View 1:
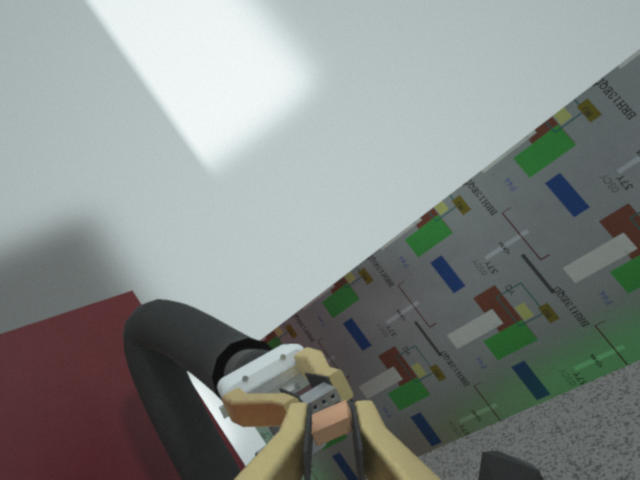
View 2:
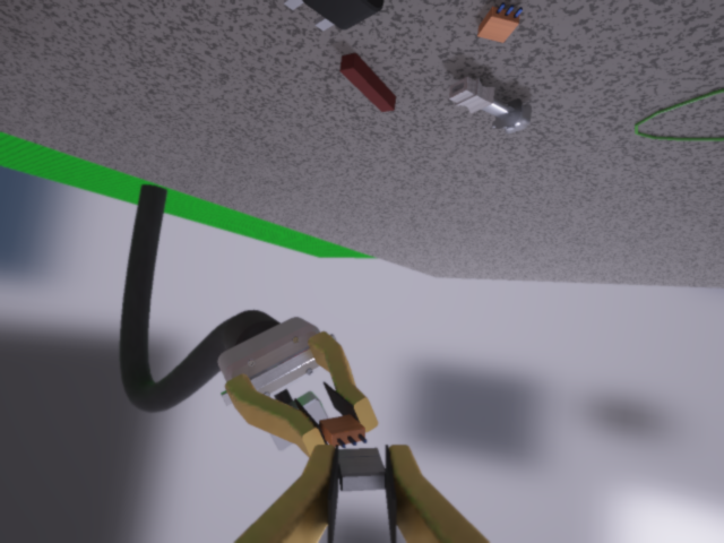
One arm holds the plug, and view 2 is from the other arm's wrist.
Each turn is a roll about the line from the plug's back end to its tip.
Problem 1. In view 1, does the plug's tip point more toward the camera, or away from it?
Away

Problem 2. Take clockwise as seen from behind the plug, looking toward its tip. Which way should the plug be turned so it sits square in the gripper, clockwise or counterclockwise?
Clockwise
